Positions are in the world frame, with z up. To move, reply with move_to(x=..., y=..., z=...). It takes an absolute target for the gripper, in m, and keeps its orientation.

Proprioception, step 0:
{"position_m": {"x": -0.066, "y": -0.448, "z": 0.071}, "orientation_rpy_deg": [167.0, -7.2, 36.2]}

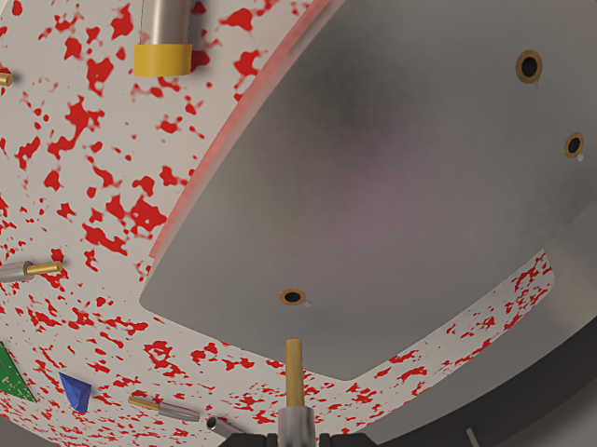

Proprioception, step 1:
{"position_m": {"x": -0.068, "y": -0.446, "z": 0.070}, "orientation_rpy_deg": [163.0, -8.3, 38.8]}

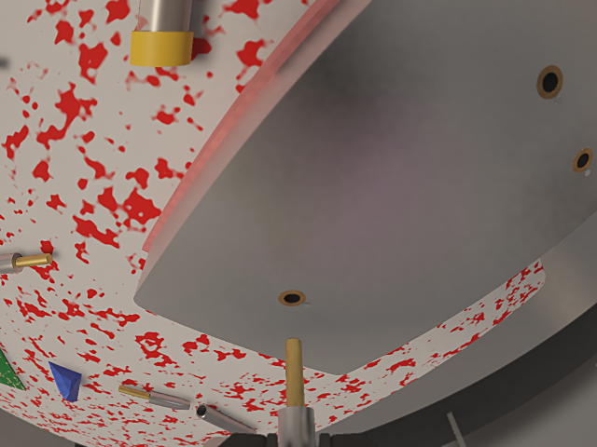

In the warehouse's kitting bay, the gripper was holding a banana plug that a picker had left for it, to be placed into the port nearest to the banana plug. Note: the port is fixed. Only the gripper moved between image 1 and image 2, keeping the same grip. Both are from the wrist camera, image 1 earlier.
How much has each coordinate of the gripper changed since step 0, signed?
{"x": -0.002, "y": 0.002, "z": -0.001}
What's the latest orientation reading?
[163.0, -8.3, 38.8]
